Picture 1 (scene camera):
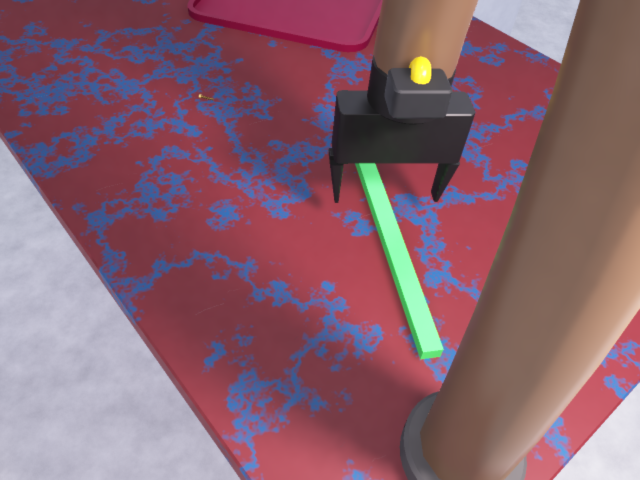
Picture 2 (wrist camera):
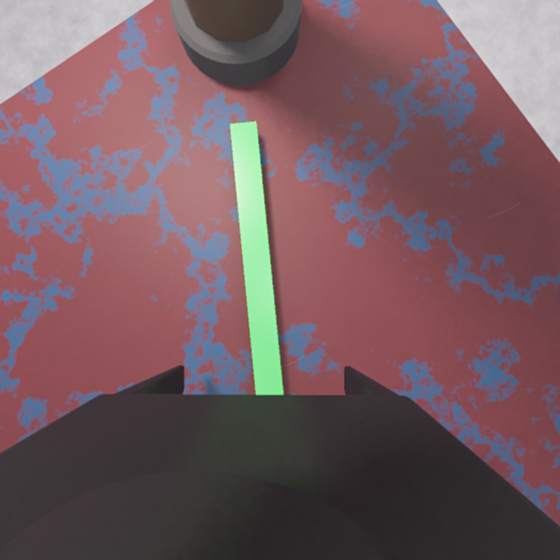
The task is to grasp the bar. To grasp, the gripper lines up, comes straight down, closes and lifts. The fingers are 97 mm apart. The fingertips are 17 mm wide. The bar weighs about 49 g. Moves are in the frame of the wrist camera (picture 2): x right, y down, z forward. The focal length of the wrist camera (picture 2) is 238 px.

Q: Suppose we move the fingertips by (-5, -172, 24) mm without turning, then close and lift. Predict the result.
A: It's held firmly, and lifts cleanly.
